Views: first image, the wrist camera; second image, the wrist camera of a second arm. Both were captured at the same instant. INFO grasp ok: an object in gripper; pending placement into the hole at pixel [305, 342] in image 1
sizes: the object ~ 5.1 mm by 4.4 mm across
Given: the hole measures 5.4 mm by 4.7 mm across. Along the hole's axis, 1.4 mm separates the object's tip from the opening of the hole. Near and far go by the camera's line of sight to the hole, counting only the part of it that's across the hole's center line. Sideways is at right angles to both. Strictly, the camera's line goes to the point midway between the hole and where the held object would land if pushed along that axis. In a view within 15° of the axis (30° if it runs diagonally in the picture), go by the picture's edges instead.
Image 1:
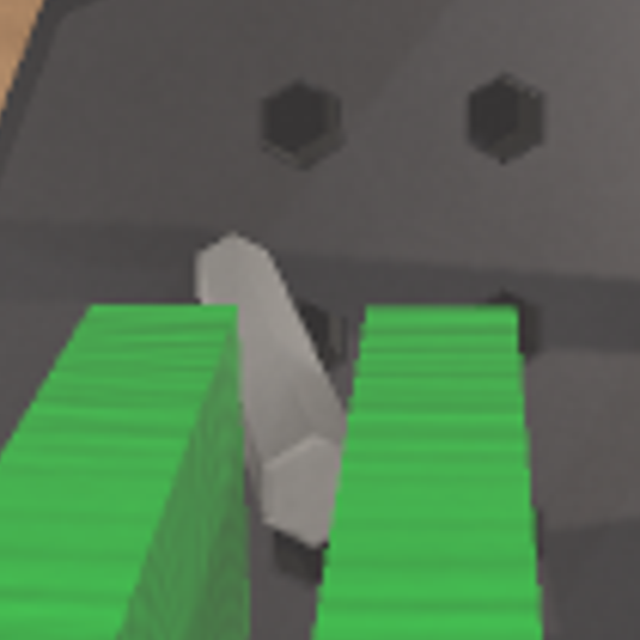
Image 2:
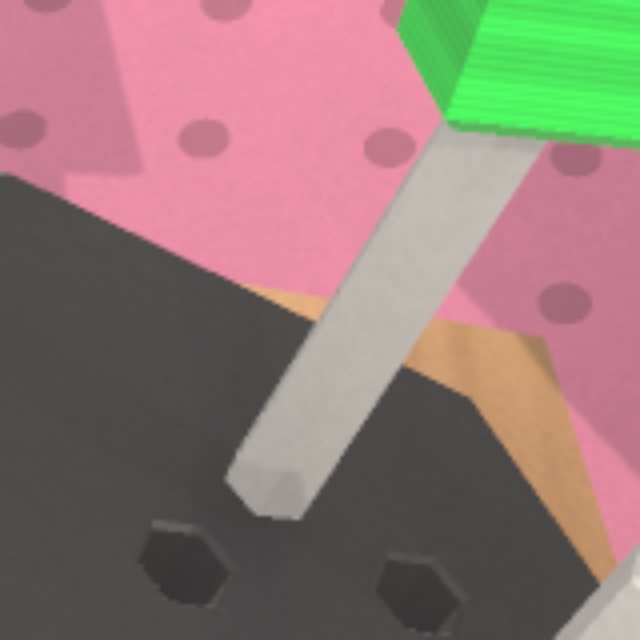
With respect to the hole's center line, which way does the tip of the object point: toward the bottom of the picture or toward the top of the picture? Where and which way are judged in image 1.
up

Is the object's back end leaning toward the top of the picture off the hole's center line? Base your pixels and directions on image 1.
no

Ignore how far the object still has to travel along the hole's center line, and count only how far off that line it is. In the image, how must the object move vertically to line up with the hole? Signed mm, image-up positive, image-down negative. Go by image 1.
-5.0 mm

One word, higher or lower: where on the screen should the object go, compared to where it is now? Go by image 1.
lower

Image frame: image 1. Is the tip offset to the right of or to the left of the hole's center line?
left

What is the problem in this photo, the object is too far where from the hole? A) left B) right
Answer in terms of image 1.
A

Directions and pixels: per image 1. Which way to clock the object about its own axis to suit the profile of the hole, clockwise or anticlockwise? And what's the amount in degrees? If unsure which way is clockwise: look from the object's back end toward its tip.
0°

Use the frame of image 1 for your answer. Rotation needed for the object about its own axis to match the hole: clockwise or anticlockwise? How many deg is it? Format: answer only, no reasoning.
0°

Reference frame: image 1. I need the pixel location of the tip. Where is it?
(233,272)

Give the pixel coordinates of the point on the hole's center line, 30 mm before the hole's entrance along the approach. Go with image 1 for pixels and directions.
(379,471)

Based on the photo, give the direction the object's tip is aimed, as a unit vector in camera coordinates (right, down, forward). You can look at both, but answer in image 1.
[-0.21, -0.12, 0.97]

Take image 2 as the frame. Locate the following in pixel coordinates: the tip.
(267,487)

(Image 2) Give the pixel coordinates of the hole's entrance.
(187,564)

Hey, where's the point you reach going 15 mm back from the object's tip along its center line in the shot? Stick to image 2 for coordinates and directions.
(385,299)

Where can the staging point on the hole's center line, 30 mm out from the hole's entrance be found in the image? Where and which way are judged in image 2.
(468,165)

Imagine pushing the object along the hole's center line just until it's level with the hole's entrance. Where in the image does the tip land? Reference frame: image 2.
(255,504)

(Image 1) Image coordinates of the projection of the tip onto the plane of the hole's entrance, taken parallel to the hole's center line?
(231,268)
